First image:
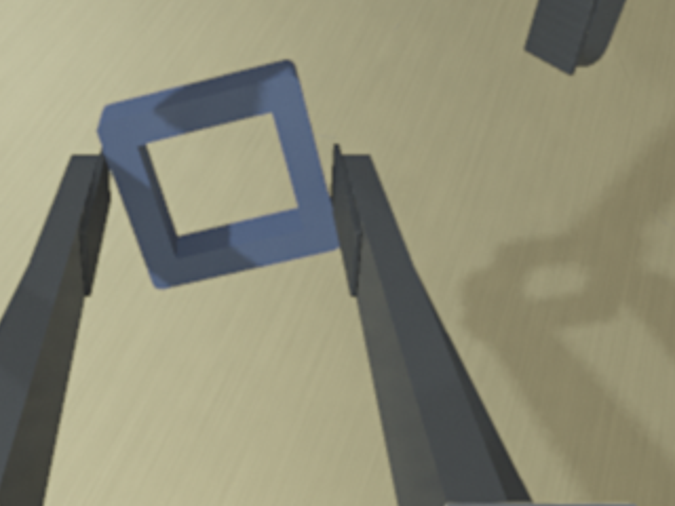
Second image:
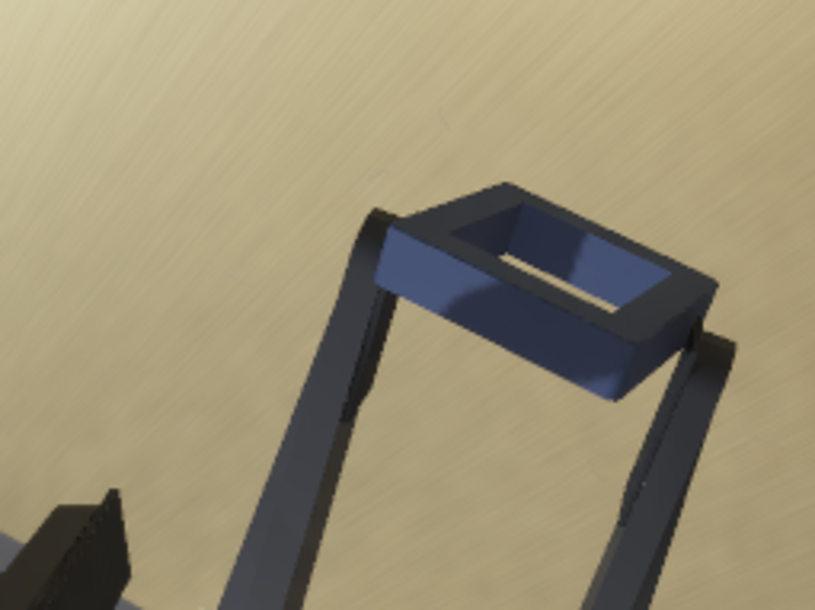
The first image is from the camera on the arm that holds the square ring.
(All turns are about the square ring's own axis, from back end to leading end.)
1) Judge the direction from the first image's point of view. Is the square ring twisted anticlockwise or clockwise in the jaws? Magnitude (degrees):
15° anticlockwise

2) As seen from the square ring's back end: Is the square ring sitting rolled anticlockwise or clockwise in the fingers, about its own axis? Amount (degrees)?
15° anticlockwise
